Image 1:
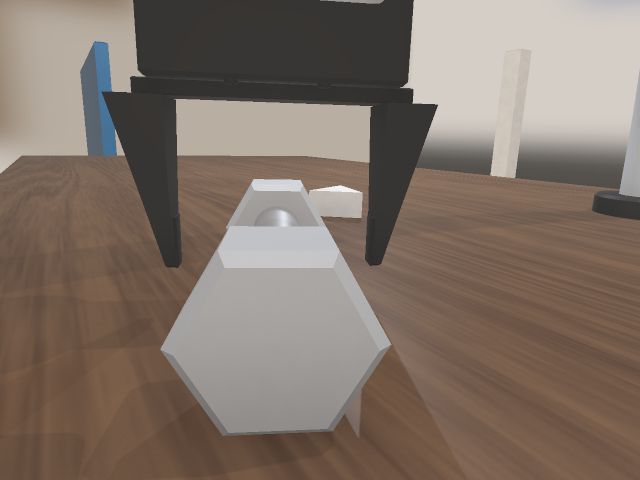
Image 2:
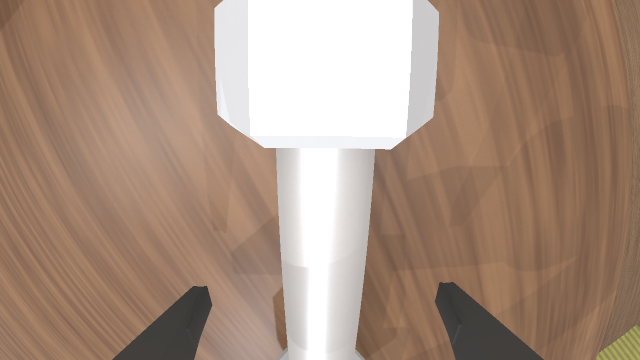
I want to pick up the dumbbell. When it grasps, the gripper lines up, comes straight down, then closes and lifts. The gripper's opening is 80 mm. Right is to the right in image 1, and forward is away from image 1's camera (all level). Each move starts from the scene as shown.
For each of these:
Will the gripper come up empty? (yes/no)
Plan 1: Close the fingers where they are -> no
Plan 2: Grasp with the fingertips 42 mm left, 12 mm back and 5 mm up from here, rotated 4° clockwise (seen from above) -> yes
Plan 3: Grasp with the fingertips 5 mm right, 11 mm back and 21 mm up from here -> yes
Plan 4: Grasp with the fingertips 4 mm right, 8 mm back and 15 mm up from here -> yes
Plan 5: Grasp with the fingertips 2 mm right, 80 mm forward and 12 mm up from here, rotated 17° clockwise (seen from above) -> yes
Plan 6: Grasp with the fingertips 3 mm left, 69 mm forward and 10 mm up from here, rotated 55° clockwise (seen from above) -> yes
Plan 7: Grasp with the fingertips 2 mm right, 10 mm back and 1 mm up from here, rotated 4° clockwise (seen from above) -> no
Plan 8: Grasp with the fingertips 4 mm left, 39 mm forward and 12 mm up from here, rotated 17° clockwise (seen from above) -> yes
